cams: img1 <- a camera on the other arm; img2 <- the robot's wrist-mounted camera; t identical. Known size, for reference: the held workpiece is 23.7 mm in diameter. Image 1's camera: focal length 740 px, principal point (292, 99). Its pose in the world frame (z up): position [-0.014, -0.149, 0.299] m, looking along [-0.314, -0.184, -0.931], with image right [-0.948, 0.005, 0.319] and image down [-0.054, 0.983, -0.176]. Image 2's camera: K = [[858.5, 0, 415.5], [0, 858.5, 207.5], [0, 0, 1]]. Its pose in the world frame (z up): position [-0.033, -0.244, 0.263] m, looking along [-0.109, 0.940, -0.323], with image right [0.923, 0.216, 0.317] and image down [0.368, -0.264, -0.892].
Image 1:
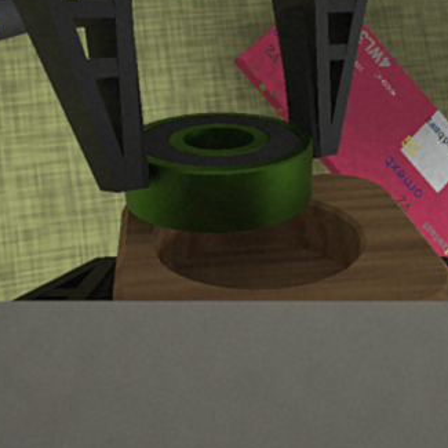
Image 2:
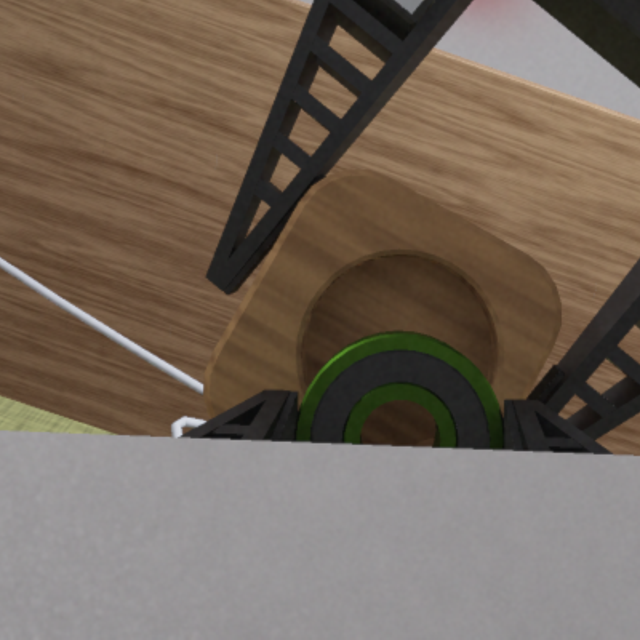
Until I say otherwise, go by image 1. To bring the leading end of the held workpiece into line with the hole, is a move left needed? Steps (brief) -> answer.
Leading end at (219, 192), hole at (258, 234)
Gap along the axis ≈ 2.4 mm
Pushed straight in, it lands at (219, 209)
Its miss has a component of 38.7 px left
Scale that way ≈ 8.05 px/mm
Offset = 38.7 / 8.05 = 4.8 mm
Answer: No
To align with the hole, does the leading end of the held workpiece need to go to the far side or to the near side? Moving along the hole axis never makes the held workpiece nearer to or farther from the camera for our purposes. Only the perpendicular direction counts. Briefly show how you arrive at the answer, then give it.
Leading end at (219, 192), hole at (258, 234)
Gap along the axis ≈ 2.4 mm
Pushed straight in, it lands at (219, 209)
Its miss has a component of 25.5 px to the far side
Scale that way ≈ 3.41 px/mm
Offset = 25.5 / 3.41 = 7.5 mm
Answer: Near side
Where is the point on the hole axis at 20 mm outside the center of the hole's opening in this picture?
(259, 72)
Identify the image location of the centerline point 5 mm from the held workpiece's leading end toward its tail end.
(219, 155)
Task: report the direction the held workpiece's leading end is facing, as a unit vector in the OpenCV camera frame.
[-0.02, 0.96, 0.27]
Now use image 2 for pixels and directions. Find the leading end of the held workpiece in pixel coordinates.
(398, 430)
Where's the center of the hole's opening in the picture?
(400, 353)
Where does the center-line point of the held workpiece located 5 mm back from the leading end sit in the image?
(399, 437)
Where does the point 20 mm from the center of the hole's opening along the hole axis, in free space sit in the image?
(407, 368)
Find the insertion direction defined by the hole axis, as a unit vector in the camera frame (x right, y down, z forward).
[-0.05, 0.09, 0.99]
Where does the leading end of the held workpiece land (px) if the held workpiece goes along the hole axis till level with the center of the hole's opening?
(397, 426)
